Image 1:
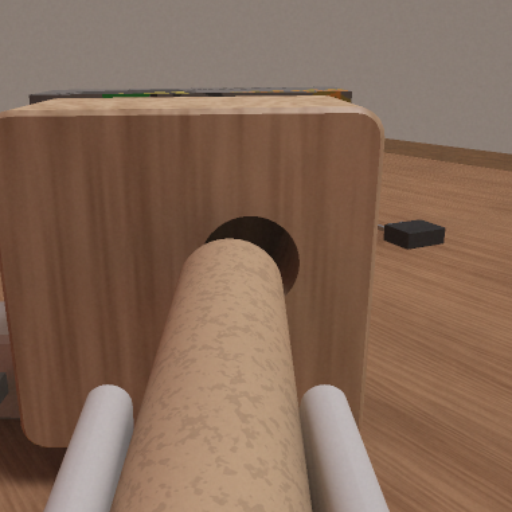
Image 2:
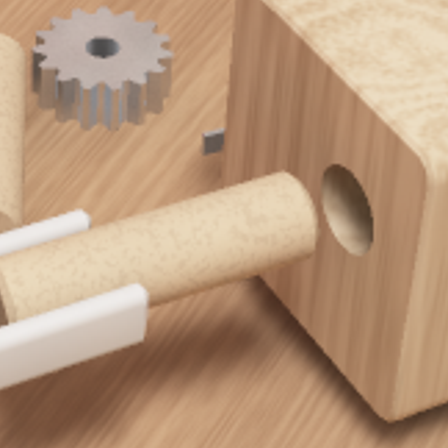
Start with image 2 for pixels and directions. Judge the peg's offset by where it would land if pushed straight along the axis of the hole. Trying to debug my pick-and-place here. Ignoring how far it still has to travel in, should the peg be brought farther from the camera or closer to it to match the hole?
Closer

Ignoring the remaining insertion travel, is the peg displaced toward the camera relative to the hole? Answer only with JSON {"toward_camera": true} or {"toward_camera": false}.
{"toward_camera": false}

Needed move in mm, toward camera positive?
3 mm

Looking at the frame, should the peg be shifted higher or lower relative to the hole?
Lower

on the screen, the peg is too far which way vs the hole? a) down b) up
b

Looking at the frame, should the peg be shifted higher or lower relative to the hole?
Lower

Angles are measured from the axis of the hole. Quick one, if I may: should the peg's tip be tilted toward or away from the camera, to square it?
Away
